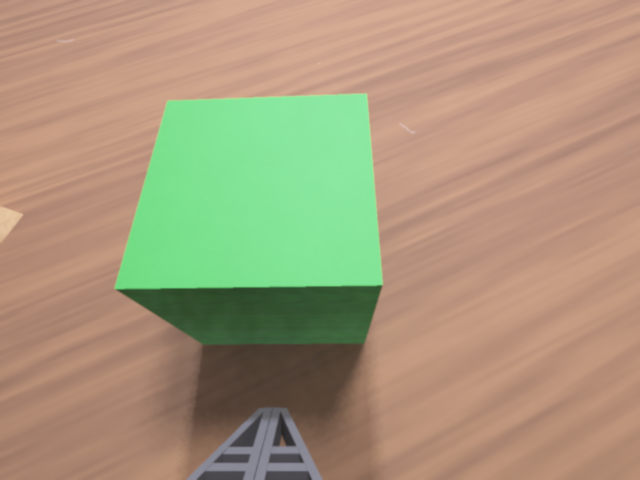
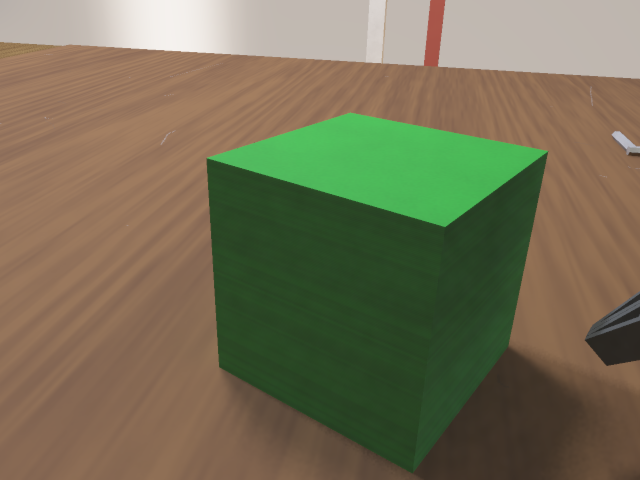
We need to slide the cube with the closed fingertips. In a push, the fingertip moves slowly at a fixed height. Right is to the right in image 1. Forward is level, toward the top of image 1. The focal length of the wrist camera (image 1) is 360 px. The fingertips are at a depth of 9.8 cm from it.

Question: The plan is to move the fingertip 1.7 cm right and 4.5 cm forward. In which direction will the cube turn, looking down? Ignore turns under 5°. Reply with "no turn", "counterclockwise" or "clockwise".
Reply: counterclockwise

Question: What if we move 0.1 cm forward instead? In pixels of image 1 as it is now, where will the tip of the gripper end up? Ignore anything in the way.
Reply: (273, 414)
